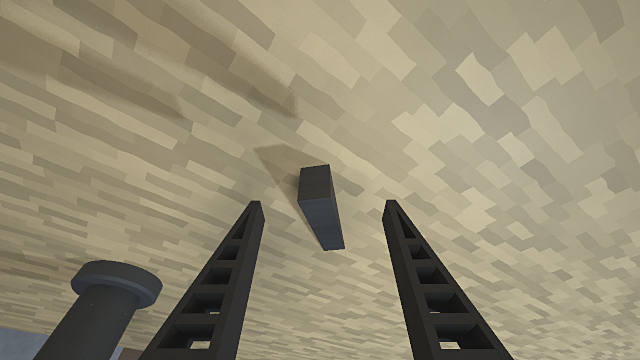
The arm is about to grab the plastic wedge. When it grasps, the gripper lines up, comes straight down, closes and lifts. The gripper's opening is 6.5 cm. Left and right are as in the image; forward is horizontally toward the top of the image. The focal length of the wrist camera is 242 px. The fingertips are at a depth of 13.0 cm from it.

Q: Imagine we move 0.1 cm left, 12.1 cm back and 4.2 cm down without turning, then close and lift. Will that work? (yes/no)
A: no

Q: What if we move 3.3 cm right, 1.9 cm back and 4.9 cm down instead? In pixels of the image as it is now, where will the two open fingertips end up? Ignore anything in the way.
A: (323, 178) and (410, 177)

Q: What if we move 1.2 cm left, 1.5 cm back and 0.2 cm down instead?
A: (247, 225) and (358, 224)

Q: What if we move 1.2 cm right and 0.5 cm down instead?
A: (286, 203) and (403, 202)

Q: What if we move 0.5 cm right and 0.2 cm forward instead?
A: (271, 207) and (394, 207)

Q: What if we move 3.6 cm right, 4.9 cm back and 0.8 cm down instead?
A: (328, 248) and (421, 248)

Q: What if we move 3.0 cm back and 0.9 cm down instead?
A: (272, 231) and (373, 231)

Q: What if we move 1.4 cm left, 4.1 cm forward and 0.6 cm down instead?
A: (218, 139) and (364, 138)
